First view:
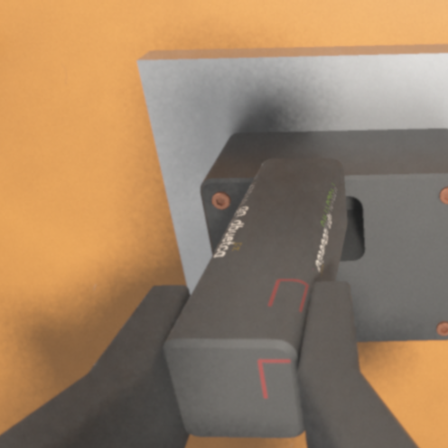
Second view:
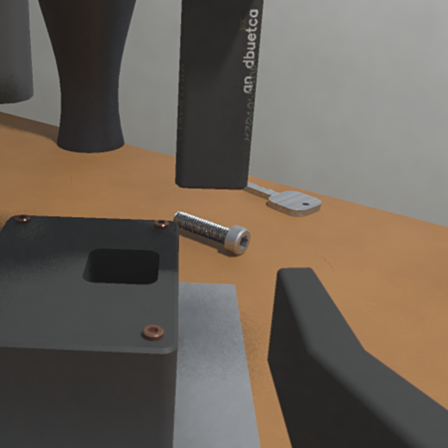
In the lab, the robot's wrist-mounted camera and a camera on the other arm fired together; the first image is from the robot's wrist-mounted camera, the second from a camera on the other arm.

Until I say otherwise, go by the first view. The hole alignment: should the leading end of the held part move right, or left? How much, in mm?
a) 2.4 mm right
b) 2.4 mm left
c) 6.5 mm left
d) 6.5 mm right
d

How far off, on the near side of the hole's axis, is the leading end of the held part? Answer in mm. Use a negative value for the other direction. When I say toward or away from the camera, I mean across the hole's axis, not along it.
20.7

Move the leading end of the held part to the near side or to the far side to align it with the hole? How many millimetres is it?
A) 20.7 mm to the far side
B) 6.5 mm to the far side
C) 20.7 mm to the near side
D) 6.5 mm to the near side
A

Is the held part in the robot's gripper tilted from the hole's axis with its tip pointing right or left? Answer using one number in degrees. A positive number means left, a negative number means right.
-3

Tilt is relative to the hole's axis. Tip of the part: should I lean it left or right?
Left.

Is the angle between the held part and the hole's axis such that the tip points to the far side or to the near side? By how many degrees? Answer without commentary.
1 deg to the near side

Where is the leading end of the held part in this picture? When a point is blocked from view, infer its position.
(305, 195)

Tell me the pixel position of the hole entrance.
(327, 230)

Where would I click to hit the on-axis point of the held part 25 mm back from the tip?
(284, 255)

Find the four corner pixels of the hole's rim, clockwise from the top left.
(286, 197), (362, 195), (365, 260), (294, 262)

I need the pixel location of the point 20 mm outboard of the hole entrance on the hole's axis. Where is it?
(321, 270)

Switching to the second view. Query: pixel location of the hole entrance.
(122, 265)

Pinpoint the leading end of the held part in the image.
(209, 179)

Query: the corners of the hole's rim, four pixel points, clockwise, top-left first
(90, 248), (160, 250), (157, 285), (80, 282)

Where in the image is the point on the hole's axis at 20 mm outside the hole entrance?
(122, 195)

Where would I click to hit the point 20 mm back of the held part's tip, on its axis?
(214, 97)

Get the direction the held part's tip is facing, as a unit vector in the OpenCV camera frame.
[-0.02, 0.91, 0.41]

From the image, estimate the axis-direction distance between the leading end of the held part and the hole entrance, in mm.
24.5

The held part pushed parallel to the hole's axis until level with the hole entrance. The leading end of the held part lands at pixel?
(203, 266)

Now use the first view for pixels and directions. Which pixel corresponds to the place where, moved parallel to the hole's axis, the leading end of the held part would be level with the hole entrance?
(316, 152)
